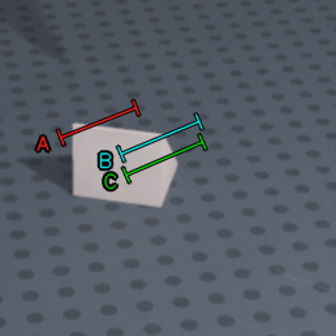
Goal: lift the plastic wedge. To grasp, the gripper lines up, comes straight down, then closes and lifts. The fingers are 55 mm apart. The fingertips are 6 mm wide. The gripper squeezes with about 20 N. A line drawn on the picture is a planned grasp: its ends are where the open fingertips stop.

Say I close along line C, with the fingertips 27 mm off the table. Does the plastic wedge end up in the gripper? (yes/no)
no
